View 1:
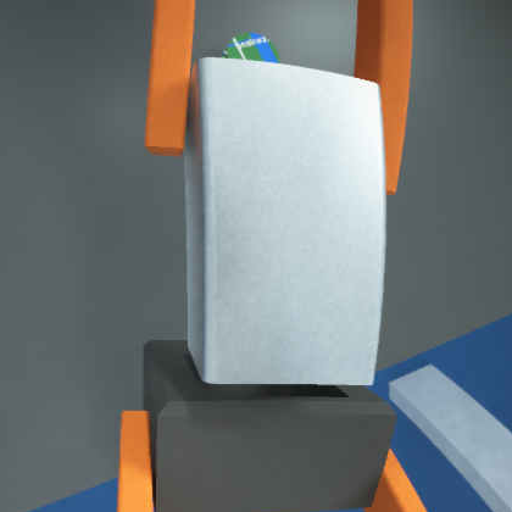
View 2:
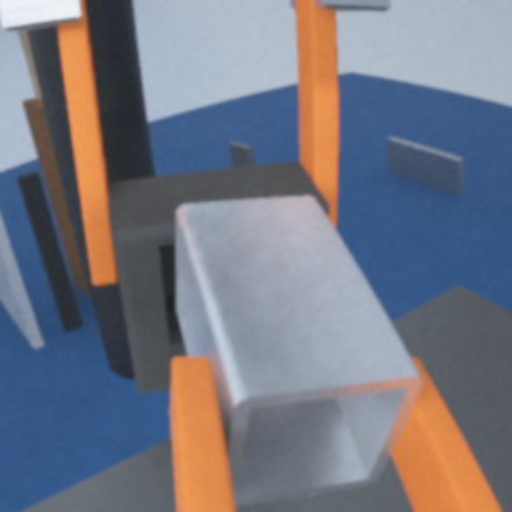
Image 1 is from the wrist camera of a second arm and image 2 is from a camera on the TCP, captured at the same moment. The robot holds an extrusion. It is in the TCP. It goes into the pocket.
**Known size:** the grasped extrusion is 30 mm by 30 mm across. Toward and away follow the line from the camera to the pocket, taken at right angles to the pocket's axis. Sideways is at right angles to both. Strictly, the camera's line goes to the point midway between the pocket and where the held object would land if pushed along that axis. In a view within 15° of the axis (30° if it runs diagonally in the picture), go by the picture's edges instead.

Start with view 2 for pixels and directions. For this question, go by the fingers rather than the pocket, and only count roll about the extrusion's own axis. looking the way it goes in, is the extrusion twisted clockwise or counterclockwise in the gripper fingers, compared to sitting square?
counterclockwise
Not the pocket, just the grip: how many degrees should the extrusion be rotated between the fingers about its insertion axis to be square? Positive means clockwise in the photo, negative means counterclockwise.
3°
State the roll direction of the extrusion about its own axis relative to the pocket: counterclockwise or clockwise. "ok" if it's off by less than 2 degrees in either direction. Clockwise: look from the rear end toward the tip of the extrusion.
Clockwise
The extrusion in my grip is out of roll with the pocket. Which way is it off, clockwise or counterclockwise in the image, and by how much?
Clockwise, by 3°.
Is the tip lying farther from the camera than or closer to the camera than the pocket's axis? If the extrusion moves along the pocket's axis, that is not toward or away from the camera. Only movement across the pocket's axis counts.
Closer
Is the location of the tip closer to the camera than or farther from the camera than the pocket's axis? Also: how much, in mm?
12.7 mm closer
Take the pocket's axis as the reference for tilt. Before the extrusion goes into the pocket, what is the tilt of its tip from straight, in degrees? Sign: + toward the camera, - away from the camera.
+2°
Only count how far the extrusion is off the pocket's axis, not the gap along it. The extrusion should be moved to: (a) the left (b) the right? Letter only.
a
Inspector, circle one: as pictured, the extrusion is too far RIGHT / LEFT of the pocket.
Right
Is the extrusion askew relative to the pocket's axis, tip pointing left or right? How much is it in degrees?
1 degree left
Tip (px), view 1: [271, 360]
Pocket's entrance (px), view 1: [259, 372]
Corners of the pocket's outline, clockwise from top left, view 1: [182, 354], [296, 356], [350, 397], [205, 396]
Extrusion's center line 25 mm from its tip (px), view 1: [275, 227]
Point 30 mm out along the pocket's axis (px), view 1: [268, 238]
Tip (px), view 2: [244, 258]
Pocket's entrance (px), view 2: [228, 290]
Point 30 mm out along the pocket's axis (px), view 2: [256, 380]
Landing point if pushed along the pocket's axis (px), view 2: [237, 241]
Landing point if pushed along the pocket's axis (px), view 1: [268, 393]
